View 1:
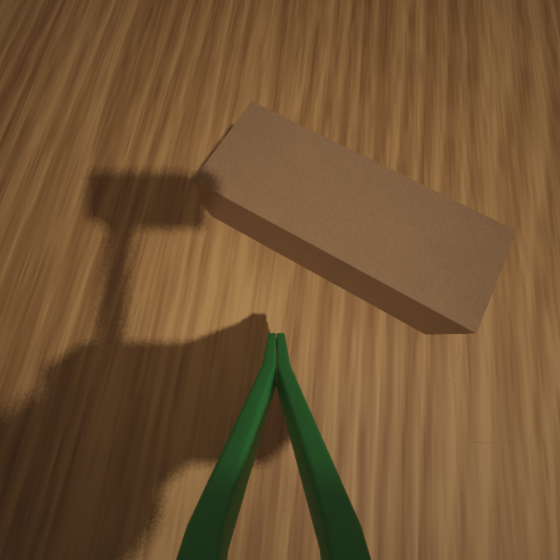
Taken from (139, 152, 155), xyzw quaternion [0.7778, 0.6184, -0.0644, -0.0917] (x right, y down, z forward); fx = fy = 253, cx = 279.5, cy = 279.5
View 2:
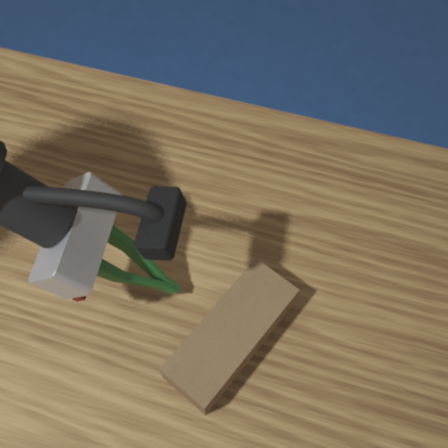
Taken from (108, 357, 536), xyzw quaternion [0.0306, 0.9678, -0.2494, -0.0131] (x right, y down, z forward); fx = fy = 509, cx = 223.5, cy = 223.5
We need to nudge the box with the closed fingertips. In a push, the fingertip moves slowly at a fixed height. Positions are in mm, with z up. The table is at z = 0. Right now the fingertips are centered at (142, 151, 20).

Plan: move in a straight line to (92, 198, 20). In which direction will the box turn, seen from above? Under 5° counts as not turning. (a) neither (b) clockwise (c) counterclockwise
a

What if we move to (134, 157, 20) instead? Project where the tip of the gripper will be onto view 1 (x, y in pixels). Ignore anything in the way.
(283, 325)
